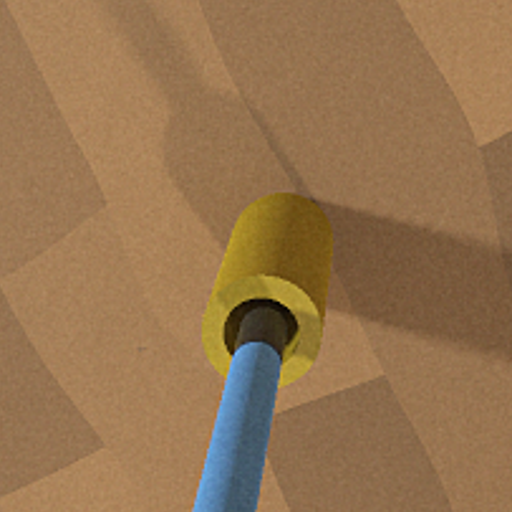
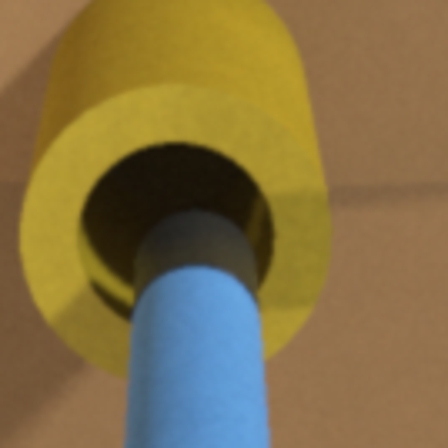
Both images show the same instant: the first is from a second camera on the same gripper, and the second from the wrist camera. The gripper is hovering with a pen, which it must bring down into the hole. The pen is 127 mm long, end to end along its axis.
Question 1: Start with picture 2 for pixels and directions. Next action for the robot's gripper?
It's lined up and straight, so slide it straight in.
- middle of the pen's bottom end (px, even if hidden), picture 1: (264, 327)
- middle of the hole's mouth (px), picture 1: (261, 334)
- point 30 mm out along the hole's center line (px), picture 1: (238, 432)
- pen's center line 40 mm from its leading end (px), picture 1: (234, 466)
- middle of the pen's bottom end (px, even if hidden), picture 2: (195, 265)
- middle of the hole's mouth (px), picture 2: (176, 238)
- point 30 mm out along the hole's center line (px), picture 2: (175, 399)
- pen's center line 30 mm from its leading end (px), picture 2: (196, 434)
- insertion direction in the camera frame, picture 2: [0.00, -0.34, 0.94]
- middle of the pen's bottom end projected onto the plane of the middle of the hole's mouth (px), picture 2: (195, 260)
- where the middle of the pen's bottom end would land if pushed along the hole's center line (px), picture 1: (264, 324)
